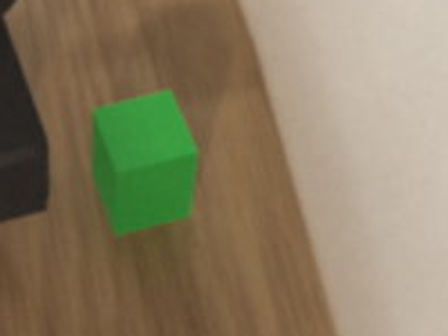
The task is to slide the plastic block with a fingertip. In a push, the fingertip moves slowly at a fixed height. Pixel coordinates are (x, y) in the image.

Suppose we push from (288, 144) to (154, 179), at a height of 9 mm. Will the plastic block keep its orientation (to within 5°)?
Yes.
